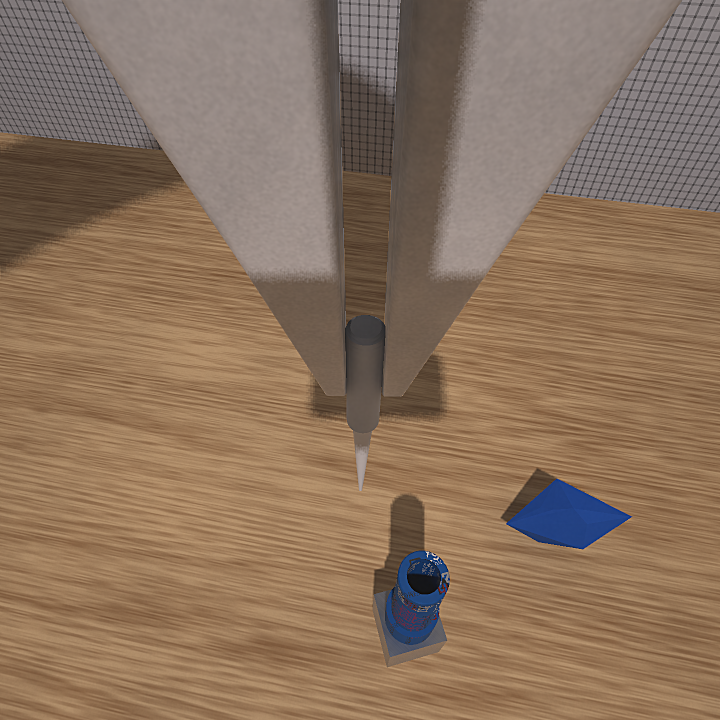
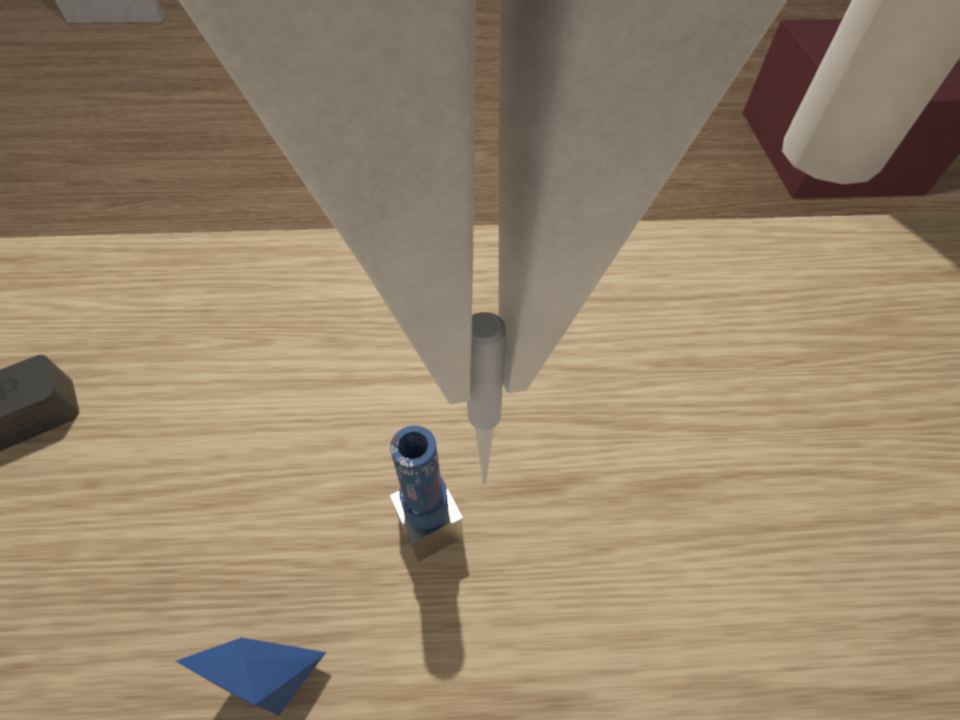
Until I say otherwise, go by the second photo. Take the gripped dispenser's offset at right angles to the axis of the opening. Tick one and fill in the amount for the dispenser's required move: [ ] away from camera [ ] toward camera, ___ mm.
Away from camera, 22 mm

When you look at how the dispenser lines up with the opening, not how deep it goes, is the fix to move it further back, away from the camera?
Yes

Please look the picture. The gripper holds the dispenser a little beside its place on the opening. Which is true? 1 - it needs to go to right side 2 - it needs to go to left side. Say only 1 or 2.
2

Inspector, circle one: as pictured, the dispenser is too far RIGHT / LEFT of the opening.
Right
